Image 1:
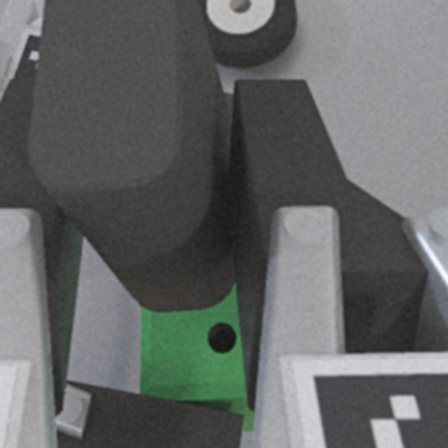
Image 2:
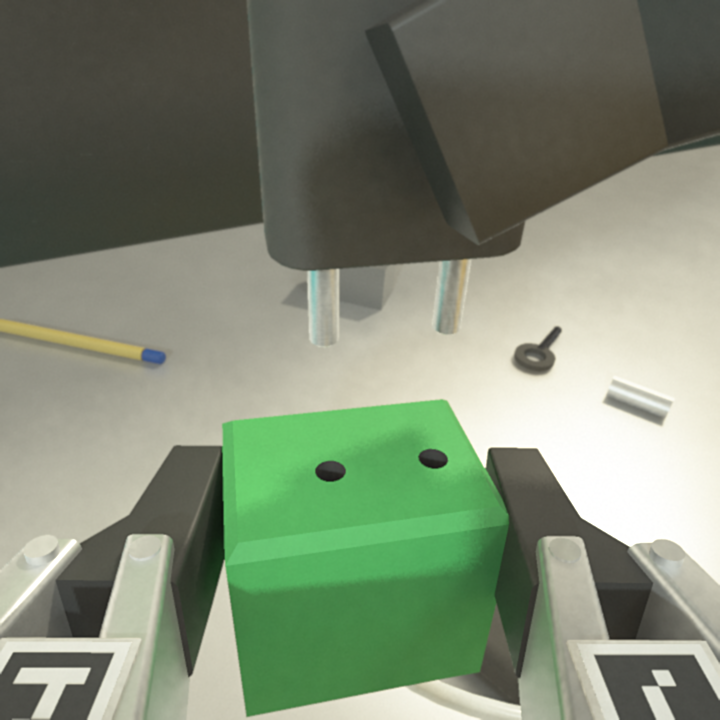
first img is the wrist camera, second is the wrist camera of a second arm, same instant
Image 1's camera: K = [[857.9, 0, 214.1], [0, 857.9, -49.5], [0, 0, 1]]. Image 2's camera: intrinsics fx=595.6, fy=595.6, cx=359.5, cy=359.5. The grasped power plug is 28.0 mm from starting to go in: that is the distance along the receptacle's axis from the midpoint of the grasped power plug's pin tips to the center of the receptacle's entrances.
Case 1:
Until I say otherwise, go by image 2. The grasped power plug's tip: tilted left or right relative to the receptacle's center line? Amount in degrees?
0 degrees
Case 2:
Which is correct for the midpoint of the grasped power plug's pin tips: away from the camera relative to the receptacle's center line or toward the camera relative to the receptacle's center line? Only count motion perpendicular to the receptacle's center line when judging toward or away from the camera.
toward
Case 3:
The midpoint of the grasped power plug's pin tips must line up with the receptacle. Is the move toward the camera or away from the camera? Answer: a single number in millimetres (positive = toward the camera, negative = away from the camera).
-2.0
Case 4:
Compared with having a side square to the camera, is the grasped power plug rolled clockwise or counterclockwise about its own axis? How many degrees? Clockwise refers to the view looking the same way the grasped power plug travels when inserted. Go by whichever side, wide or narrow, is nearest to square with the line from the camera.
counterclockwise, 16 degrees
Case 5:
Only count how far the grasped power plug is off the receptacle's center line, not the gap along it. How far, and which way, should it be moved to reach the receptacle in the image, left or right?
0.8 mm right
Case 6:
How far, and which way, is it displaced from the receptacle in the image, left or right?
0.8 mm left
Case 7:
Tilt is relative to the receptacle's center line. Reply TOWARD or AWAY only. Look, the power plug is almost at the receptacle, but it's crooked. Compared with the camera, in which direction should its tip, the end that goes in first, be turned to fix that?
TOWARD
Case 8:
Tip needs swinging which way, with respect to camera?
Toward the camera.
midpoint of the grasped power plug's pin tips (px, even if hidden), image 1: [198, 230]
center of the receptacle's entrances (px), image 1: [220, 284]
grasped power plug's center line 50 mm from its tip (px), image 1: [131, 88]
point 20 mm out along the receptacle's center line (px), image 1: [212, 252]
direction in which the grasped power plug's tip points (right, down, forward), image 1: [0.15, 0.60, 0.79]
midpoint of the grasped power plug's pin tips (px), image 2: [386, 334]
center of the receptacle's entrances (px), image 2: [382, 464]
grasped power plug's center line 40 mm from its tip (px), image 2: [405, 38]
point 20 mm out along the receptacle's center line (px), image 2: [388, 371]
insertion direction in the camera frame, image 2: [-0.03, 0.84, 0.54]
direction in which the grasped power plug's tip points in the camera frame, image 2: [-0.03, 0.80, 0.60]
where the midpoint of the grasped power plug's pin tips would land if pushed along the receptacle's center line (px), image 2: [377, 472]
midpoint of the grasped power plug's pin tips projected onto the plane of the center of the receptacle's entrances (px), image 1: [210, 278]
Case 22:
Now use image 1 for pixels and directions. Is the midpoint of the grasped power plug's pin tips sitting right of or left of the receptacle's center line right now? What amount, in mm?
left, 1.4 mm
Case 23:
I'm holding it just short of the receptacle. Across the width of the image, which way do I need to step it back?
To the right.
